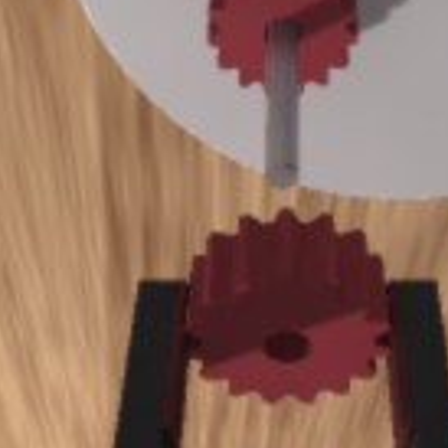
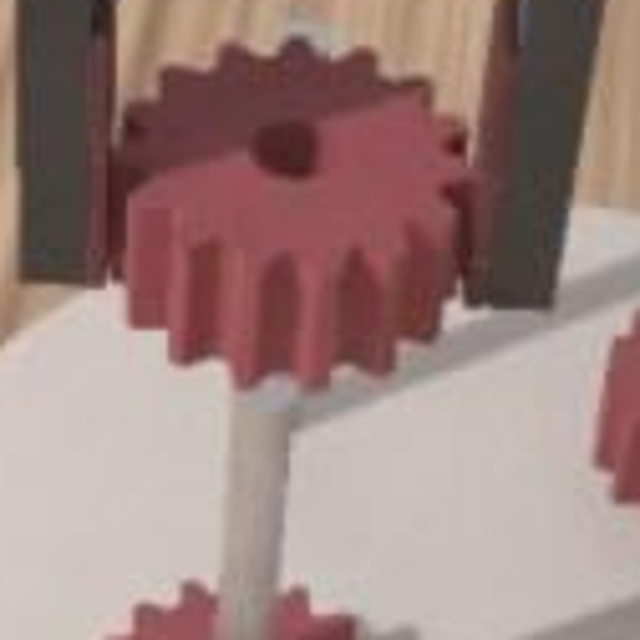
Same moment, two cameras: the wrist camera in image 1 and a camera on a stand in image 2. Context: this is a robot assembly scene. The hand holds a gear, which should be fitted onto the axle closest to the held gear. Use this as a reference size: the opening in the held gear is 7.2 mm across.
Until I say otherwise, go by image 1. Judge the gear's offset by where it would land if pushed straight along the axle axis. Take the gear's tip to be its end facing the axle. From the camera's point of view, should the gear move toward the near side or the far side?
Toward the near side.
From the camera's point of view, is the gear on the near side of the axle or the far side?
The far side.
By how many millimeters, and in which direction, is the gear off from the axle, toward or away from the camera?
4.5 mm away from the camera
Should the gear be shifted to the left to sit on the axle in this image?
Yes
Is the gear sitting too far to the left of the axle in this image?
No
